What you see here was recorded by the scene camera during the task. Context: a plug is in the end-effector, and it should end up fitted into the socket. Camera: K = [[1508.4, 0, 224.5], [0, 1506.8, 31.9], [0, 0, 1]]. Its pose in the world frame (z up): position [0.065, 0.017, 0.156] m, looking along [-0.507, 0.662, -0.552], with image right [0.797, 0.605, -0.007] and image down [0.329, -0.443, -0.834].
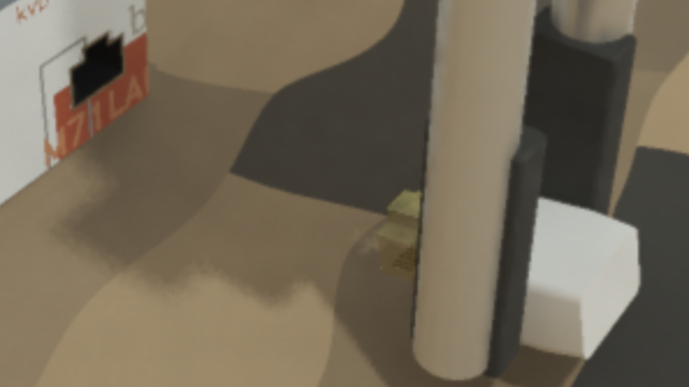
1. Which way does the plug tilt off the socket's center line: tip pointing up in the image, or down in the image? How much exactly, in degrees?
down, 8 degrees
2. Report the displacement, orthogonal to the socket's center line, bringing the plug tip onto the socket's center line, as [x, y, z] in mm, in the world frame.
[0.0, 3.3, 0.9]
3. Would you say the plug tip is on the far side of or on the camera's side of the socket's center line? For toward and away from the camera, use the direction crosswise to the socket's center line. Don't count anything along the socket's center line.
camera's side
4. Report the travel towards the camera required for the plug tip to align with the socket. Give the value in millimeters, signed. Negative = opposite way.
-1.7
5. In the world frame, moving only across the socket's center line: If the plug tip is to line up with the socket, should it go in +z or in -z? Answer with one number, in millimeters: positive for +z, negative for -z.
+0.9
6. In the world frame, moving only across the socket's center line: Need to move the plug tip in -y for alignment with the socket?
no
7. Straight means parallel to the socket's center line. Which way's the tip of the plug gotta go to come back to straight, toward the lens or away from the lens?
Toward
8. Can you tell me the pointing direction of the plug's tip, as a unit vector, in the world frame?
[-0.98, 0.00, -0.18]
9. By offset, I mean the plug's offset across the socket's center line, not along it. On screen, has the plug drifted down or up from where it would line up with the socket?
Down
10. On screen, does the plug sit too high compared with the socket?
No
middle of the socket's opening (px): [97, 71]
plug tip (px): [399, 230]
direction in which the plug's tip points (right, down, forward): [-0.78, -0.17, 0.60]
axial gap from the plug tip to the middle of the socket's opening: 60.2 mm
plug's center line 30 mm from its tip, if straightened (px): [591, 319]
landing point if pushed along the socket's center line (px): [84, 85]
